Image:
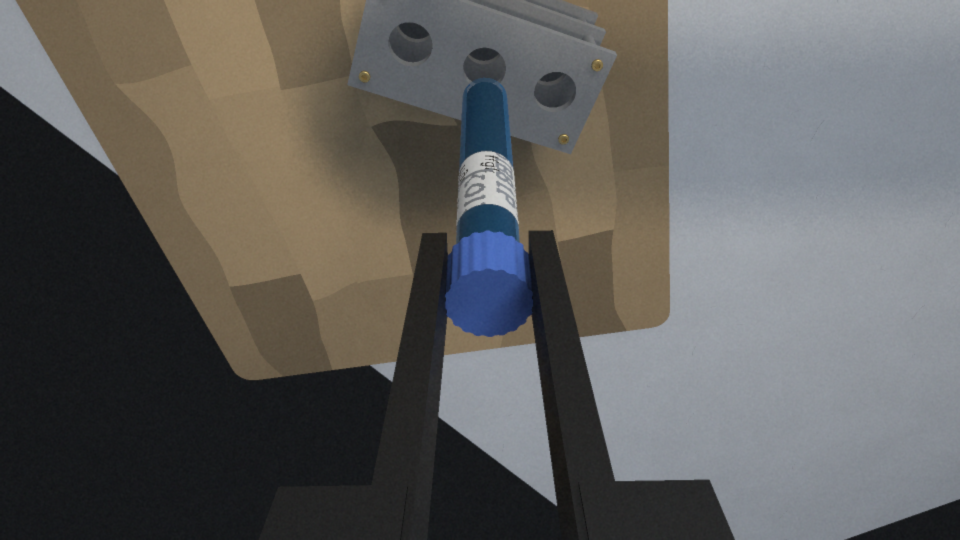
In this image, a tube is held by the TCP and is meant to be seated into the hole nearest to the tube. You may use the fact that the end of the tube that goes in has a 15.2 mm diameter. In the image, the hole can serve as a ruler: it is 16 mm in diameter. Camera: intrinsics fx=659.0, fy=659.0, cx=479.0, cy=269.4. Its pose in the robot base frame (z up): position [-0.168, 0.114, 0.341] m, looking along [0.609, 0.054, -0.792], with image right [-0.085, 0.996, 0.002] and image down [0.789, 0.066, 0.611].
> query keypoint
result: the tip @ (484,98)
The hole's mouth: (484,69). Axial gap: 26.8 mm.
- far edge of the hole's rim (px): (484,89)
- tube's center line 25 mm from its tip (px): (485,131)
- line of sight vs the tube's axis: 23 degrees
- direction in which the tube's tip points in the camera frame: [0.00, -0.61, 0.79]
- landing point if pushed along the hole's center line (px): (484,69)
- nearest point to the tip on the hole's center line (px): (485,98)
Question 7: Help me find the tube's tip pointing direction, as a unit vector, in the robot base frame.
[0.00, 0.00, -1.00]
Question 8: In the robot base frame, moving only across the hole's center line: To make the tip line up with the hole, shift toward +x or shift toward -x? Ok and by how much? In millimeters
0.0 mm
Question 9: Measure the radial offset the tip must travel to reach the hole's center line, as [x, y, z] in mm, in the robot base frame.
[0.0, 0.1, 0.0]
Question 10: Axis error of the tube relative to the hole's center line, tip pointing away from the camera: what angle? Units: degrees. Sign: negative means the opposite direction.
0
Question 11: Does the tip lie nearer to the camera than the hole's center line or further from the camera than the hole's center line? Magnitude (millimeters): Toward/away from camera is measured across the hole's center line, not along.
0.0 mm
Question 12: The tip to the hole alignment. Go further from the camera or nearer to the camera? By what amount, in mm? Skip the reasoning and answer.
0.0 mm
